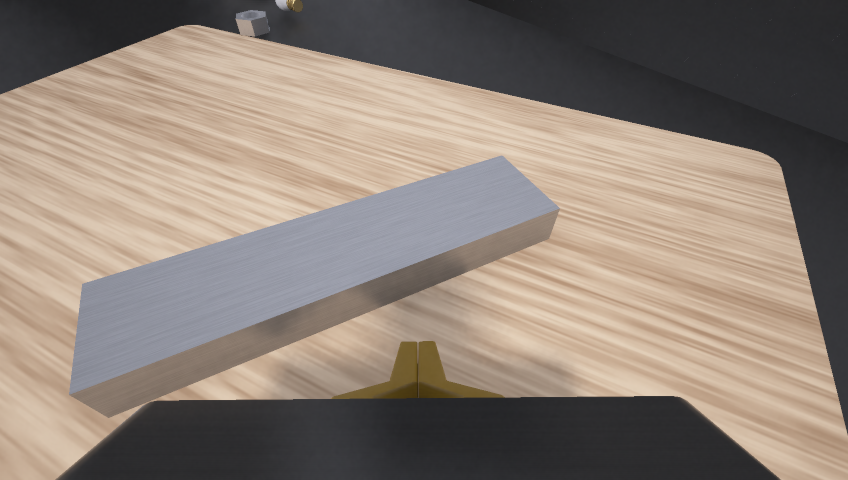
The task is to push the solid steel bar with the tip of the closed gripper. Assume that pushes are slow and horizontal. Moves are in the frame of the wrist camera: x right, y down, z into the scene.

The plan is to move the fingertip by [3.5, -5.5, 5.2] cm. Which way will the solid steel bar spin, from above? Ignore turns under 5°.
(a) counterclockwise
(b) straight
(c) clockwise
a

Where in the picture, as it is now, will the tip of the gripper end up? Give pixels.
[497, 212]

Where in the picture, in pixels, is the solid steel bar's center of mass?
[347, 258]

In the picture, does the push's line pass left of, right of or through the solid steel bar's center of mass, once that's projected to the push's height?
Right of it

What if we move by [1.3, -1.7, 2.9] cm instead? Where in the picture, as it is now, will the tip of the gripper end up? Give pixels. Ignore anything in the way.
[451, 304]

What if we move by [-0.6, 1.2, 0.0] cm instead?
[399, 410]

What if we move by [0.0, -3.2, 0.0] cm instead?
[418, 271]
